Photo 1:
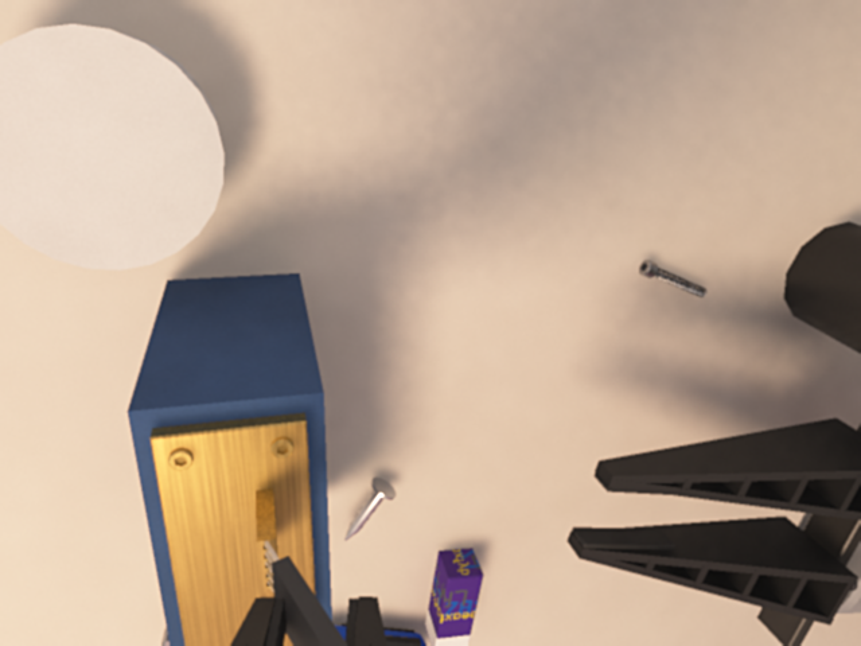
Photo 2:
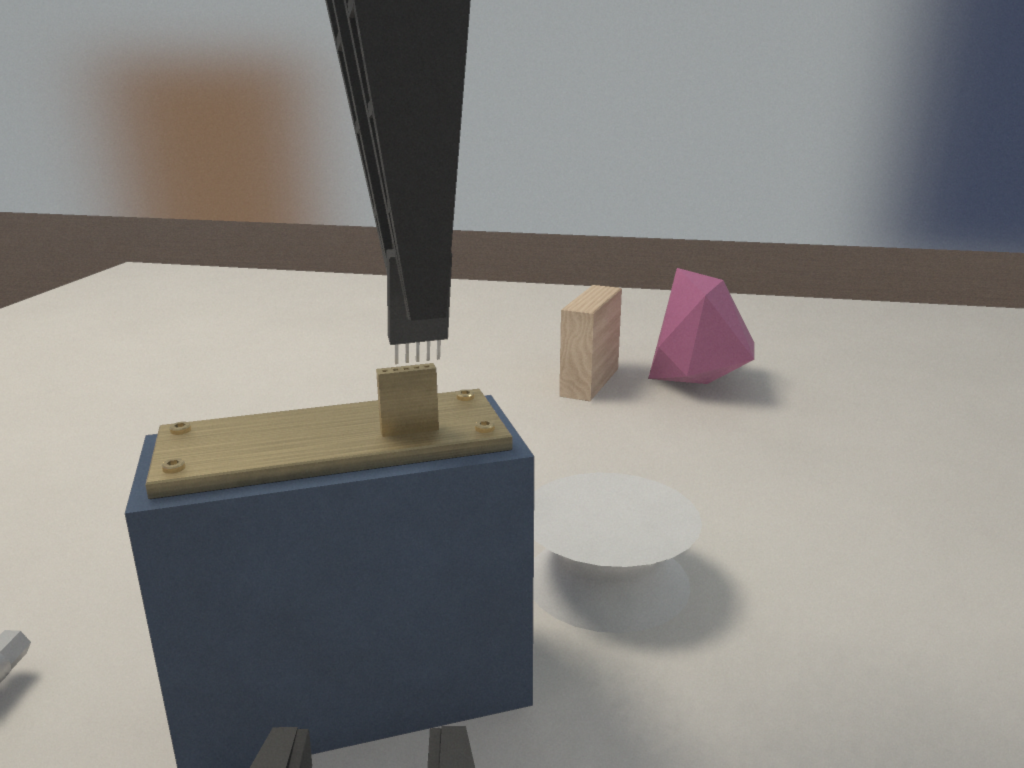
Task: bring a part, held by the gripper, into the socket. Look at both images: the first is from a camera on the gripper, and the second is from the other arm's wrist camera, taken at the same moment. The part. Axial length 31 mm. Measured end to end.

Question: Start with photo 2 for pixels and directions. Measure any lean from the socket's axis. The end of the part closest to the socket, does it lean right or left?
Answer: It leans left.

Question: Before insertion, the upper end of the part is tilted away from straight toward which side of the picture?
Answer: Right

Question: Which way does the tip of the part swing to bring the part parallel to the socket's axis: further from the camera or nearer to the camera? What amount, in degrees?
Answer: 20° nearer

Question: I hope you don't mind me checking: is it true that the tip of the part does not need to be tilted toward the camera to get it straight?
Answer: No

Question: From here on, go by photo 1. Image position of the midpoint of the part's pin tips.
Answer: (267, 562)

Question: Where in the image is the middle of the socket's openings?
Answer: (268, 566)

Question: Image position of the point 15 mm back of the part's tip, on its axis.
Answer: (298, 613)

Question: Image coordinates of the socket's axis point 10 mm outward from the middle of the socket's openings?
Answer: (269, 604)

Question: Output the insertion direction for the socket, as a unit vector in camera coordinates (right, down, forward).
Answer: [-0.24, -0.41, 0.88]

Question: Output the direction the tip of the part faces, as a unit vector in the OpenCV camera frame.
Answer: [-0.57, -0.36, 0.74]

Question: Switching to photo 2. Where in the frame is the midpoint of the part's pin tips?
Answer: (417, 360)

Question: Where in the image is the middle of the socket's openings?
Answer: (406, 368)

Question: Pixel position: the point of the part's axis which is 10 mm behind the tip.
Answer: (418, 328)

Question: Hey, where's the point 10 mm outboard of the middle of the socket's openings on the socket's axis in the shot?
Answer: (404, 328)

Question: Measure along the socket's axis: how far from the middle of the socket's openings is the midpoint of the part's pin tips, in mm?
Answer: 1.6 mm

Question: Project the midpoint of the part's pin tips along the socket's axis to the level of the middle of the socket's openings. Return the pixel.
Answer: (417, 367)

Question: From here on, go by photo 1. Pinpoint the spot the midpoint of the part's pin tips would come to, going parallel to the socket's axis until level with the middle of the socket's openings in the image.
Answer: (267, 556)
